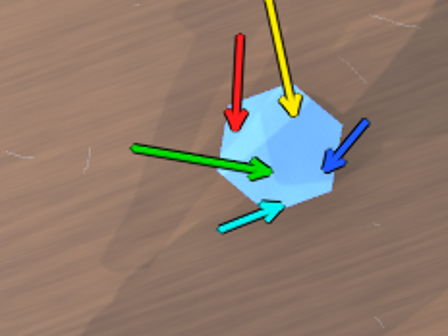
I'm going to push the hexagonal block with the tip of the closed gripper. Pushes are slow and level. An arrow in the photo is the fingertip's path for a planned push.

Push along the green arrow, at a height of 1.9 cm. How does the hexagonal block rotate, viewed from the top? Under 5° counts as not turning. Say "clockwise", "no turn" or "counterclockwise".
counterclockwise

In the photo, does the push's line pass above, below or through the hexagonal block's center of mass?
Below it

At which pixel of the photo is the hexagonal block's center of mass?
(279, 148)

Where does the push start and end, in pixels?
From (134, 148) to (267, 171)
